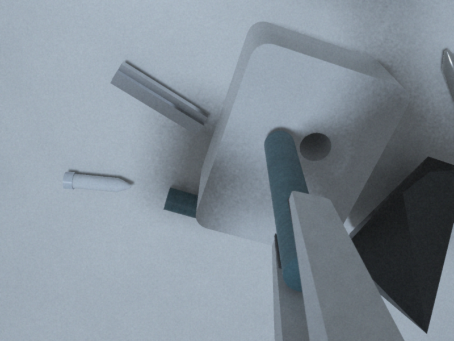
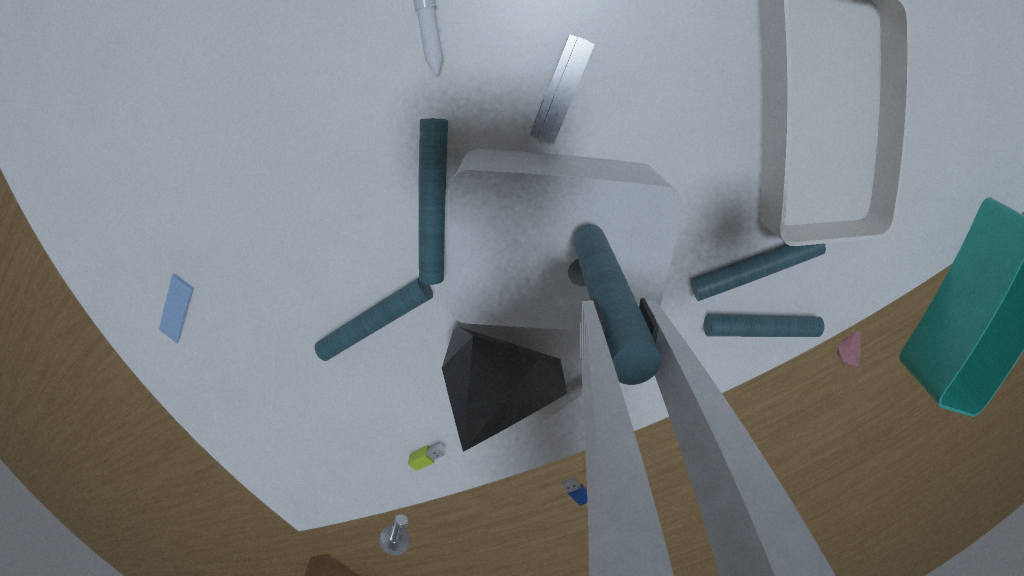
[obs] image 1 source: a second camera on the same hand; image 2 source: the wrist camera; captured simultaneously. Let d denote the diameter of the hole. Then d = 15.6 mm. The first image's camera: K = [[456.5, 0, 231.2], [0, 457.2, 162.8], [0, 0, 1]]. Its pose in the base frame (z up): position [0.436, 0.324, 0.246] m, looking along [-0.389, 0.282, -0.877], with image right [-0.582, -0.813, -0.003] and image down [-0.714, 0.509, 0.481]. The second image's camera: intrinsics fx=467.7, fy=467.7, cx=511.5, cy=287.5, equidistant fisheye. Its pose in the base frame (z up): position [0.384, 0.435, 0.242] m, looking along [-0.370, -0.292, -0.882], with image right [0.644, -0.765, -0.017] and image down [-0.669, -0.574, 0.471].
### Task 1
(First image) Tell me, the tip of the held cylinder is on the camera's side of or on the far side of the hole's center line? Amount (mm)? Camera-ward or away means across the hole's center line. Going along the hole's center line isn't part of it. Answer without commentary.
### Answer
10.2 mm to the camera's side
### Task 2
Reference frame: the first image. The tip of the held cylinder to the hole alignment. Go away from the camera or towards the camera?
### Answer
Away
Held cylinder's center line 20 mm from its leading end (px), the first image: (283, 164)
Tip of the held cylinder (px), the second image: (589, 239)
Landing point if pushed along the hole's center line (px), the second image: (587, 234)
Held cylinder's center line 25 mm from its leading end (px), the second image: (598, 263)
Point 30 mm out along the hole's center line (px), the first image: (326, 179)
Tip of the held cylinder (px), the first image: (279, 144)
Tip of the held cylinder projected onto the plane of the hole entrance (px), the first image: (278, 139)
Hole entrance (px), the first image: (315, 148)
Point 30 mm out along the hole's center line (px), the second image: (593, 305)
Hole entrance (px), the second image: (584, 272)
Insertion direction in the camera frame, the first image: [0.00, -0.48, 0.88]
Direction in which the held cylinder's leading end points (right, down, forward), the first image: [0.00, -0.47, 0.88]
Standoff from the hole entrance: 6.0 mm
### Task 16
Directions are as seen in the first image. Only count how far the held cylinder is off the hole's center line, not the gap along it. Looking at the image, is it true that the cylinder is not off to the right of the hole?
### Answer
Yes
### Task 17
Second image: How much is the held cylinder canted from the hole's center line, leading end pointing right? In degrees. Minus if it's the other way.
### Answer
-1
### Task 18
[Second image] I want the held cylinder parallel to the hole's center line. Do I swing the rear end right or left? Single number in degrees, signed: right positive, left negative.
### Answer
-1
